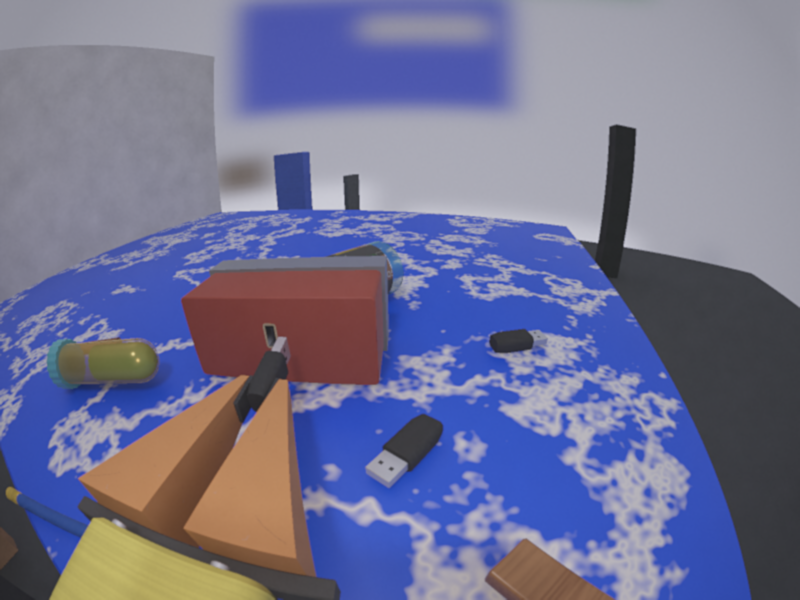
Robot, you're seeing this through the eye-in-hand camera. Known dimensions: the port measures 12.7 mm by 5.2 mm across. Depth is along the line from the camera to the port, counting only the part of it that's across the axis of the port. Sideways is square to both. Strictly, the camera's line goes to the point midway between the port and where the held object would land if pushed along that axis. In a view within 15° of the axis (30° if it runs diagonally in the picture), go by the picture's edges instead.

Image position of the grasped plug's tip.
(284, 346)

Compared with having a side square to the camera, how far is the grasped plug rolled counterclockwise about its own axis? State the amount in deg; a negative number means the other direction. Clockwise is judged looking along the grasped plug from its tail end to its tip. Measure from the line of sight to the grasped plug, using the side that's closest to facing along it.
29

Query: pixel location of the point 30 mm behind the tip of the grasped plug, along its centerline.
(264, 390)

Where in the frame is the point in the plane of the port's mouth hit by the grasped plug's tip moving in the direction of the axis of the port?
(289, 338)

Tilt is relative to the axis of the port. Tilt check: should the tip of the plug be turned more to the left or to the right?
right

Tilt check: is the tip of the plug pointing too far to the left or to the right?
left

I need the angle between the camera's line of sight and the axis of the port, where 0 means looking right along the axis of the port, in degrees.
38°

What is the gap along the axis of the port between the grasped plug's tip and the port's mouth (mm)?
7.4 mm

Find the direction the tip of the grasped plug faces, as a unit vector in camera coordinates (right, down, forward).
[0.03, -0.52, 0.85]

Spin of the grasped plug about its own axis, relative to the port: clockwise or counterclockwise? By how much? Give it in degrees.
clockwise, 2°

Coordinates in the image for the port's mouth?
(271, 336)

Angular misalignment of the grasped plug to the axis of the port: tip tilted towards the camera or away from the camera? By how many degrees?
towards, 6°

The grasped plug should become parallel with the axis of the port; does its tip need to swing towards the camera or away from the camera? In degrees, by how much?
away, 6°

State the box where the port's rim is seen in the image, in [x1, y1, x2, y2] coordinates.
[264, 325, 278, 346]
